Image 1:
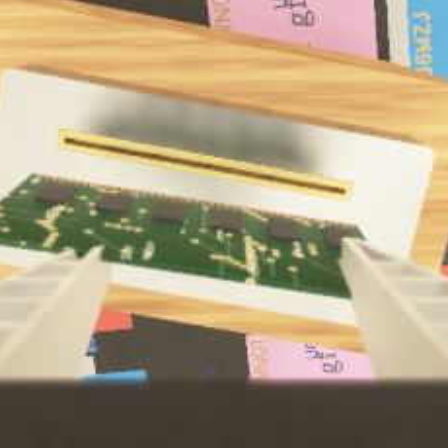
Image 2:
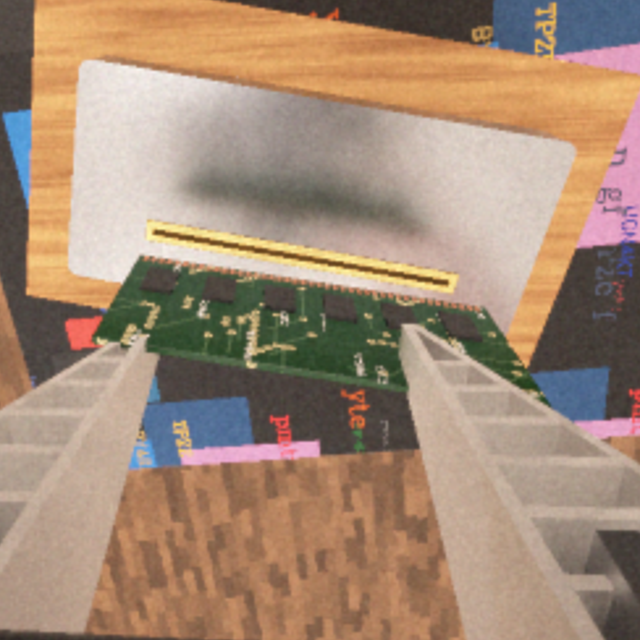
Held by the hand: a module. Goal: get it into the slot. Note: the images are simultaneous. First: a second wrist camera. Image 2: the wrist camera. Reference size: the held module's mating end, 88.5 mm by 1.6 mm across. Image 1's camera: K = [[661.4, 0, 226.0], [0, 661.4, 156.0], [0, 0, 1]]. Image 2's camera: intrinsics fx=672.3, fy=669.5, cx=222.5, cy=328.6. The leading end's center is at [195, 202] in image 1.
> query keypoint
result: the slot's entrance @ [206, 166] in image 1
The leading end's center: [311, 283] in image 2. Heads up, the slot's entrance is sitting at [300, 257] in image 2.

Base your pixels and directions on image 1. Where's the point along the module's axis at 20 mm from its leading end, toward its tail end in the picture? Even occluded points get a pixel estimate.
[192, 225]

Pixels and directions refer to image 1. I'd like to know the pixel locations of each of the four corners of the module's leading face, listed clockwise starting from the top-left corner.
[40, 174], [349, 223], [348, 229], [40, 180]

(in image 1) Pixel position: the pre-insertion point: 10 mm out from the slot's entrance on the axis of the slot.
[205, 174]

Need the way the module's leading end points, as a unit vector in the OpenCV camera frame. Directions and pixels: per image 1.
[0.00, -0.22, 0.98]

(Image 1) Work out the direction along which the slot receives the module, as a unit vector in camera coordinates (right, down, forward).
[0.00, -0.22, 0.98]

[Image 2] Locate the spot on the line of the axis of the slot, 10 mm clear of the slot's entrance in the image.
[301, 269]

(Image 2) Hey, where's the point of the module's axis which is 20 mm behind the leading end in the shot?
[314, 315]

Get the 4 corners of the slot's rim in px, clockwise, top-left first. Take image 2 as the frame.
[158, 229], [444, 279], [442, 285], [158, 236]

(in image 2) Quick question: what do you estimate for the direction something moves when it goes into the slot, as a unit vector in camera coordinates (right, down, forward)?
[0.08, -0.43, 0.90]

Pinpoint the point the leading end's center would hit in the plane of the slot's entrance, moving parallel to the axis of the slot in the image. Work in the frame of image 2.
[307, 247]

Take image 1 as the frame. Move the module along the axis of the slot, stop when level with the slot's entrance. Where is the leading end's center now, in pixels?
[200, 176]

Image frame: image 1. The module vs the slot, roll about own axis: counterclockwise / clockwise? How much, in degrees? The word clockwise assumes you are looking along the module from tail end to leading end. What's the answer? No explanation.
1 degree counterclockwise

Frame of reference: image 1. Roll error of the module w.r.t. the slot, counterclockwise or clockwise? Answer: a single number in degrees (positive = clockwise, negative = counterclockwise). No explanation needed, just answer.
-1

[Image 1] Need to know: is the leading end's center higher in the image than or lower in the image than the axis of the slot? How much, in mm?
3 mm lower

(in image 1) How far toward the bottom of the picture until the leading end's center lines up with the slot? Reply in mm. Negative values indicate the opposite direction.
-3

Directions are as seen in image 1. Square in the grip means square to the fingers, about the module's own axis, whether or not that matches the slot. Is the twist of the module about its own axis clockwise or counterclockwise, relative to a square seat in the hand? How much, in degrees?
9 degrees clockwise

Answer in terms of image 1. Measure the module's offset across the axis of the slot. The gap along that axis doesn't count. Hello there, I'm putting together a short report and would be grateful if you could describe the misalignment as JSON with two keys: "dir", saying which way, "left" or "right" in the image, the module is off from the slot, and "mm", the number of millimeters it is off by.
{"dir": "left", "mm": 2}
